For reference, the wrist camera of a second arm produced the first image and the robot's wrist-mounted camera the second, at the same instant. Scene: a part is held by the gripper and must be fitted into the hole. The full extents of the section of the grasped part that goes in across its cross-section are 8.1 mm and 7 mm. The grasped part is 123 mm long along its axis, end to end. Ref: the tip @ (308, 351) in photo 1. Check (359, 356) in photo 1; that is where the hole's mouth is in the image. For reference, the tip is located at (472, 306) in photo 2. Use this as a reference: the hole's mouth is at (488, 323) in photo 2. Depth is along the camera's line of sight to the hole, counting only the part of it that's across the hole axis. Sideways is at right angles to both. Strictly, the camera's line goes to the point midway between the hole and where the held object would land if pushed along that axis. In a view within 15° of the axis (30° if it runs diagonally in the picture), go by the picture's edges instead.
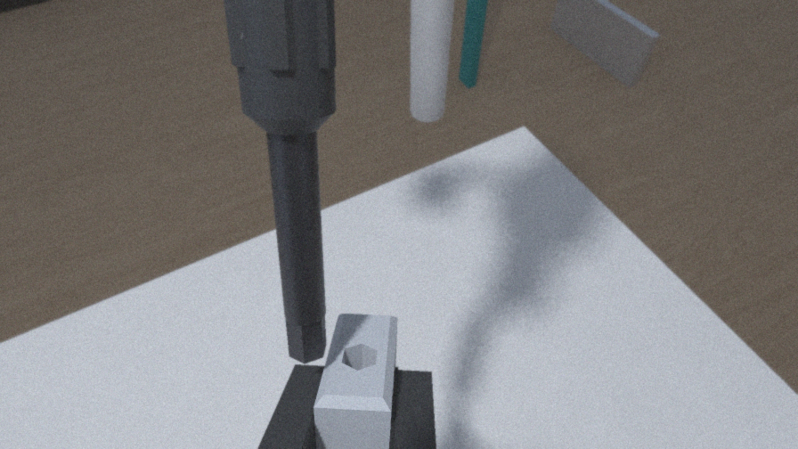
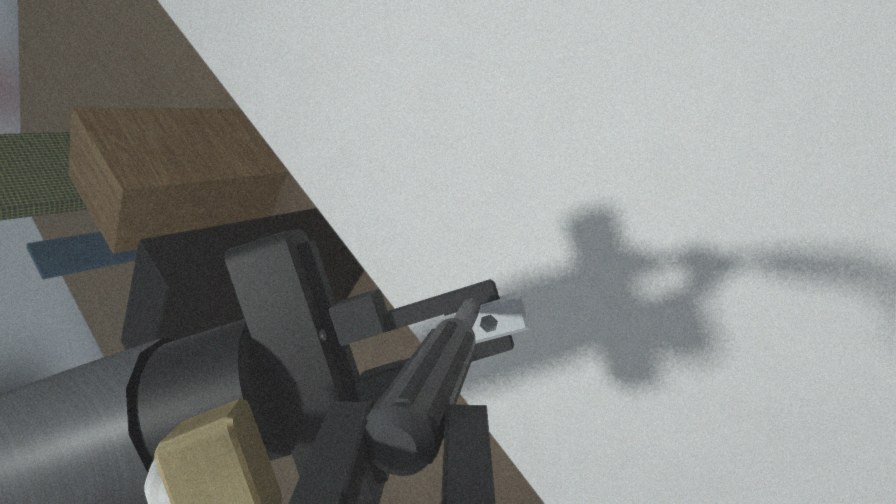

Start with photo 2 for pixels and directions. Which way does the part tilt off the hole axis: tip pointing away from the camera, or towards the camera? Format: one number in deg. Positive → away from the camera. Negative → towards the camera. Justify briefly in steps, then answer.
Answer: If it were straight, the part would be seen about 15° from end-on
It's seen about 15° from end-on
Its tail end leans 15 - 15 = 0°
Answer: 0
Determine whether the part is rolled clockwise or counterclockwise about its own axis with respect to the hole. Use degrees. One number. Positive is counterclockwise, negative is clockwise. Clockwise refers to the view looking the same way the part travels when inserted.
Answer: 2
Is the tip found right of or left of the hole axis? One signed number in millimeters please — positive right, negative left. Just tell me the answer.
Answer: -9.7
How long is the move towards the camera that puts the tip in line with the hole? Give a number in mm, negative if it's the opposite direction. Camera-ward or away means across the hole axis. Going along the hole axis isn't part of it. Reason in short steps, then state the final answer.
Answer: Photo 2: tip at (472, 306), hole at (488, 323)
Photo 1: tip at (308, 351), hole at (359, 356)
Let g be the gap along the axis, d the offset away from photo 2's camera, and s the offset to the right in photo 2
s ≈ -9.7 mm
In photo 2 it looks -4.7 mm out along the axis: 0.27 g + 0.96 d + 0.08 s = -4.7
In photo 1 it looks 1.3 mm out along the axis: 0.74 g - 0.49 d + 0.45 s = 1.3
Solving: g = 4.2 mm, d = -5.3 mm
Answer: -5.3
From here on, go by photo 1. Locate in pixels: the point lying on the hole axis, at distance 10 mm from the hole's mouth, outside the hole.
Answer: (359, 319)
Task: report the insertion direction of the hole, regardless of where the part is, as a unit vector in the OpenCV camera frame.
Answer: [-0.03, 0.90, 0.43]
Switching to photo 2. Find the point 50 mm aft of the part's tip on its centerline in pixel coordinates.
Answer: (454, 339)
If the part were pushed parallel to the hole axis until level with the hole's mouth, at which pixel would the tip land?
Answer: (473, 304)
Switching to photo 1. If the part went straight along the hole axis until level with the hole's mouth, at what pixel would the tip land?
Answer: (309, 367)
